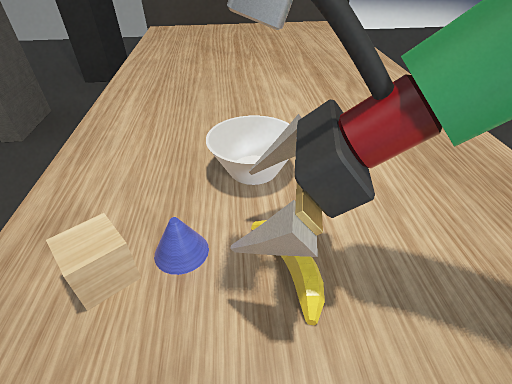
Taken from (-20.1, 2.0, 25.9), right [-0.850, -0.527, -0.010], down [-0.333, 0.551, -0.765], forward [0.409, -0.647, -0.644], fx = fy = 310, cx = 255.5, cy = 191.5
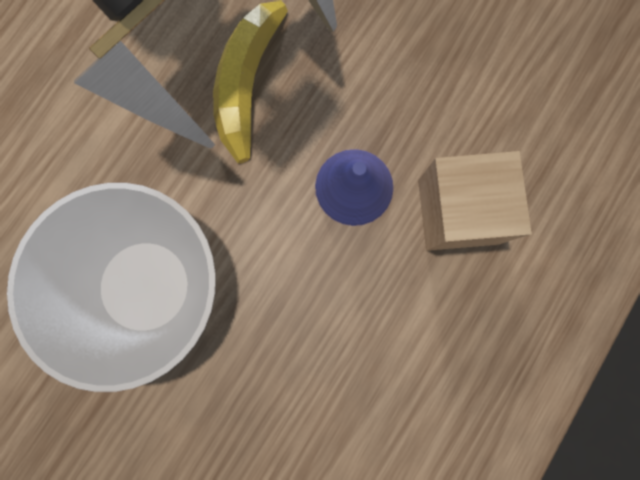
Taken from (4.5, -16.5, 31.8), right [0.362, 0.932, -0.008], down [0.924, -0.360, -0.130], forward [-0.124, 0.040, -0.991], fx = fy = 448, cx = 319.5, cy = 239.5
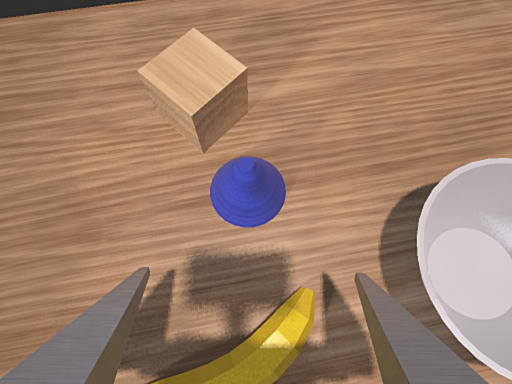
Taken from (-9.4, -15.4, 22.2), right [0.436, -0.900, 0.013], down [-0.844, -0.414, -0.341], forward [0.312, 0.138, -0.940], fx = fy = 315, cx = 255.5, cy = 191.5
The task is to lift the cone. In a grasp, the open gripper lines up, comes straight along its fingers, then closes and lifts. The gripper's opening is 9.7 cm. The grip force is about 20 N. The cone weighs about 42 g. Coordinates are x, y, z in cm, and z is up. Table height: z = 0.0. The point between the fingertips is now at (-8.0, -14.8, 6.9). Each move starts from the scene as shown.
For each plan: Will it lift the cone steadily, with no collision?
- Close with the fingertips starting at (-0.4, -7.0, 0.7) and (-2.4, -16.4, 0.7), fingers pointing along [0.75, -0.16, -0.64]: No
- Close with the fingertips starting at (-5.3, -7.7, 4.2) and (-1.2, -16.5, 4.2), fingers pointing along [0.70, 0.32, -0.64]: No
